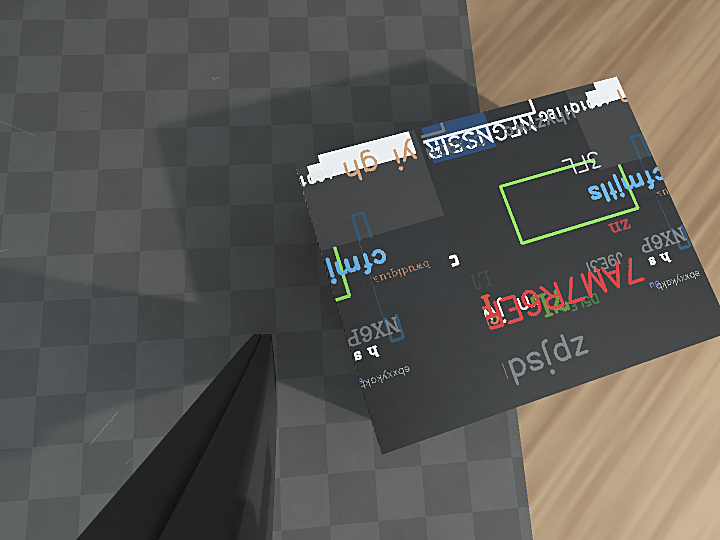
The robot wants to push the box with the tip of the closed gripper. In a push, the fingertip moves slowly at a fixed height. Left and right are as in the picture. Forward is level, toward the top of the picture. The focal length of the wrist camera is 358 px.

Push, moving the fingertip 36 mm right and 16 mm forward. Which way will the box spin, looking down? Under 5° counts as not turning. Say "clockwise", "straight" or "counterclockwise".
straight

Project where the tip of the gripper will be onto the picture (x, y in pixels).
(378, 303)

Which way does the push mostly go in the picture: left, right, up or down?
right

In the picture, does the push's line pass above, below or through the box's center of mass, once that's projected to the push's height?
Through it
